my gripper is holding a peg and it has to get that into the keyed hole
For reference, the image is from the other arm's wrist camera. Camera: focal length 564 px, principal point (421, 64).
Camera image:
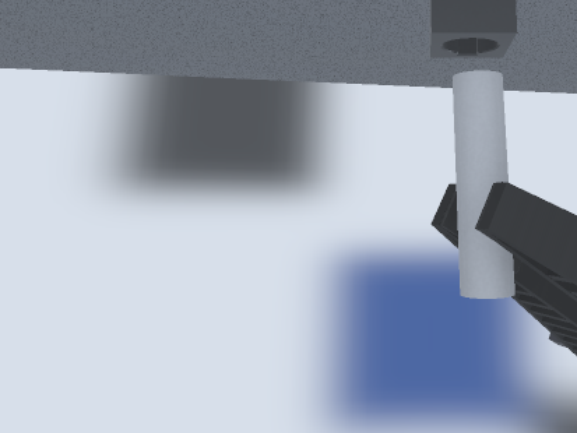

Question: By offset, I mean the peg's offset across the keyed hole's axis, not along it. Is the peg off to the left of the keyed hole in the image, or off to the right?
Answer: It's off to the right.
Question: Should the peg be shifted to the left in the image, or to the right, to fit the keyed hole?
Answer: It should be shifted to the left.
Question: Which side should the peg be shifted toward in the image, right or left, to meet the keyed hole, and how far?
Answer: Left, 2 mm
